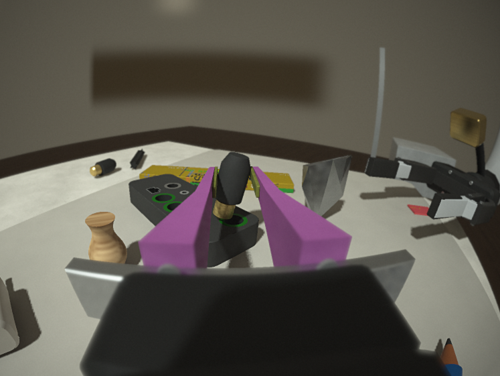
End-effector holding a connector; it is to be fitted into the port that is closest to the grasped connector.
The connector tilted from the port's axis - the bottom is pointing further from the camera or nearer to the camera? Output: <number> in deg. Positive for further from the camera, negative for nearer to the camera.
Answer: -0.7
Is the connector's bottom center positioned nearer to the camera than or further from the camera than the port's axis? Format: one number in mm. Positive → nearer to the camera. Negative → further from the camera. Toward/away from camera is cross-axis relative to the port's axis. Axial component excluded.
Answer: -0.2
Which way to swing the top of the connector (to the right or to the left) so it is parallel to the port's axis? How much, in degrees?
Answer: Left, 12.5°
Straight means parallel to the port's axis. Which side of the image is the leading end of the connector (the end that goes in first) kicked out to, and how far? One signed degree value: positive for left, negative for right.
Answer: 12.5°
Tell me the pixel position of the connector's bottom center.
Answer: (221, 216)
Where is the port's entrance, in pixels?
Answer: (233, 219)
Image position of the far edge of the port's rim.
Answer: (233, 215)
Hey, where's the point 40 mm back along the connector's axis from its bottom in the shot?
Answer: (237, 159)
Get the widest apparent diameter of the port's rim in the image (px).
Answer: 21 px
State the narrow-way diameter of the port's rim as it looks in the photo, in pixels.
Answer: 10 px
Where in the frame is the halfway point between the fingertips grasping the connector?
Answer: (233, 170)
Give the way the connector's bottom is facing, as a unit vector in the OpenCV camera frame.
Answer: [-0.25, 0.92, 0.30]
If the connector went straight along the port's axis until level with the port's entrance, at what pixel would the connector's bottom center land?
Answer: (221, 219)
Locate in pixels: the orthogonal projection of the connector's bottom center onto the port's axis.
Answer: (233, 217)
